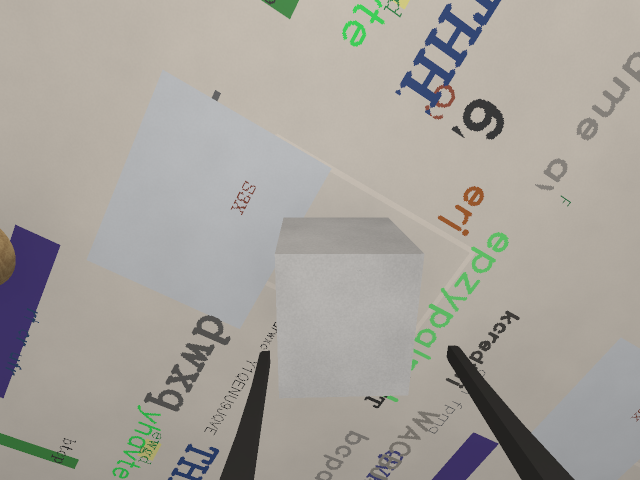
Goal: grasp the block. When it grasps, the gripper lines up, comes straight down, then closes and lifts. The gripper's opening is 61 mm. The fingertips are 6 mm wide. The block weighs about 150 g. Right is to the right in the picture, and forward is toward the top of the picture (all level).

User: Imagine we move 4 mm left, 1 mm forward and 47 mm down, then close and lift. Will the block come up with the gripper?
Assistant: Yes.

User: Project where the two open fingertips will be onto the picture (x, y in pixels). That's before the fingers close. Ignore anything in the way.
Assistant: [270, 291] and [398, 288]

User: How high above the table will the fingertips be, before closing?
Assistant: 18 mm
